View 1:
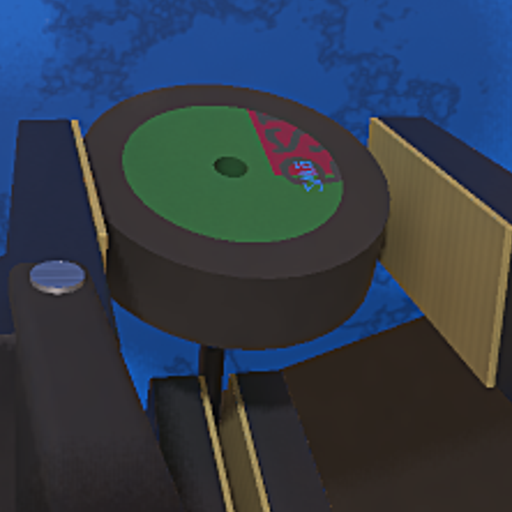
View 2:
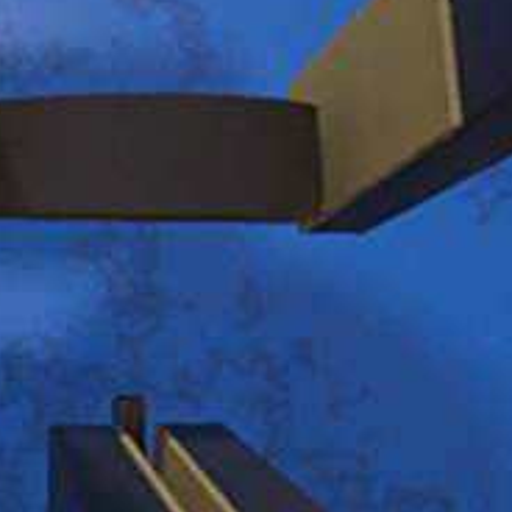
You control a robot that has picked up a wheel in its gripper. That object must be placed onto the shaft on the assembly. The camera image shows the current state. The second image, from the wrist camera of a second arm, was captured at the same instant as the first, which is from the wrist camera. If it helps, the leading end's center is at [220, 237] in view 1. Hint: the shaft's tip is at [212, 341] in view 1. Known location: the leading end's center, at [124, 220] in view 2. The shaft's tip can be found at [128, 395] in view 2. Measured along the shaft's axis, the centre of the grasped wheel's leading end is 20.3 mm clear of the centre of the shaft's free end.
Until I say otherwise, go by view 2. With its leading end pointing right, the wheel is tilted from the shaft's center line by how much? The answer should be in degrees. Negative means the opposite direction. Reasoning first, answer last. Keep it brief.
Leading end at [124, 220]
10 mm back along its center line: [126, 134]
If it were straight, that would be at [122, 135]
The difference has a component of 4.4 px right
At about 8.85 px/mm, that's 4.4 / 8.85 = 0.5 mm
Its tail end leans asin(0.5 / 10) = 3° that way, so its leading end points left
Final answer: -3
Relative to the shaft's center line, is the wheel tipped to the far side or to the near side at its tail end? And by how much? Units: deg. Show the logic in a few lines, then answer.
Leading end at [124, 220]
10 mm back along its center line: [126, 134]
If it were straight, that would be at [122, 135]
The difference has a component of 1.6 px to the near side
At about 1.51 px/mm, that's 1.6 / 1.51 = 1.1 mm
Its tail end leans asin(1.1 / 10) = 6° that way, so its leading end points to the far side
Final answer: 6° to the near side
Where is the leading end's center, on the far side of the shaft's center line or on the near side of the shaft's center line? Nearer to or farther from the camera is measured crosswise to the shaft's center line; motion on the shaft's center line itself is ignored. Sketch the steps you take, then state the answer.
View 2: leading end at [124, 220], shaft at [128, 395]
View 1: leading end at [220, 237], shaft at [212, 341]
Let g be the gap along the axis, d the offset away from view 2's camera, and s the offset to the right in view 2
s ≈ 0.0 mm
In view 2 it looks 20.1 mm out along the axis: 1.0 g + 0.06 d = 20.1
In view 1 it looks 13.9 mm out along the axis: 0.75 g + 0.66 d + 0.03 s = 13.9
Solving: g = 20.2 mm, d = -1.9 mm
Final answer: near side
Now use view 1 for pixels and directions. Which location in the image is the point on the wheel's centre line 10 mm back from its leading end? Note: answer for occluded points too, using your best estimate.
[228, 181]
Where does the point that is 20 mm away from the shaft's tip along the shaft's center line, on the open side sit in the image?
[220, 230]
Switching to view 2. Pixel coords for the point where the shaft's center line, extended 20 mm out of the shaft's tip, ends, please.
[124, 224]
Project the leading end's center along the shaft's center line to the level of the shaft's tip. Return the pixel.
[128, 396]
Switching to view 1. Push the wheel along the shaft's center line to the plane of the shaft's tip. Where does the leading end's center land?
[212, 351]
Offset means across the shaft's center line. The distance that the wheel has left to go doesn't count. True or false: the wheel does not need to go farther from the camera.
False
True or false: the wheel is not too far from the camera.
True
